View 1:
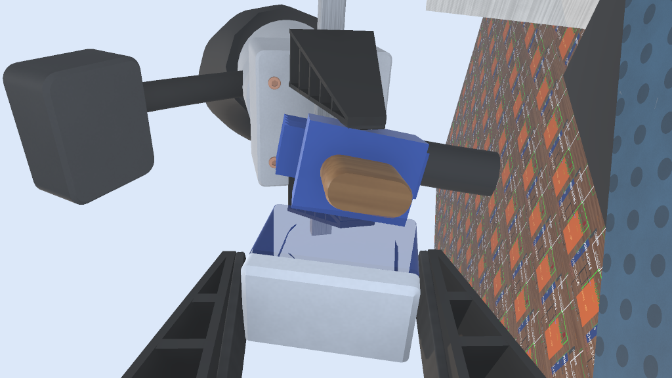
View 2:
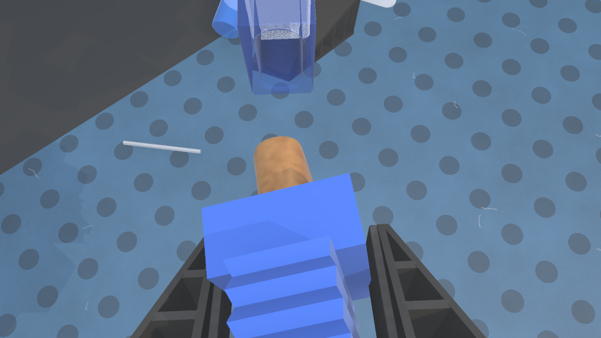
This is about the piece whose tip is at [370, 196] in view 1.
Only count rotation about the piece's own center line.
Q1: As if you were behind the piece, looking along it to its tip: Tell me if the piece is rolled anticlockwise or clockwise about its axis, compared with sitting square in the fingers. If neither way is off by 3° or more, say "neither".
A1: anticlockwise
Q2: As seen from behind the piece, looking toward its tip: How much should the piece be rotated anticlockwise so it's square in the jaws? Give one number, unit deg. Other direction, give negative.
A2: -10
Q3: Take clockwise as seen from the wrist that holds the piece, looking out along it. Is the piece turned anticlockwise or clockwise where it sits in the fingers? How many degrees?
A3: 10° anticlockwise
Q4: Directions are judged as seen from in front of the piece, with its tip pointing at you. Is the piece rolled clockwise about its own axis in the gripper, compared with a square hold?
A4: yes
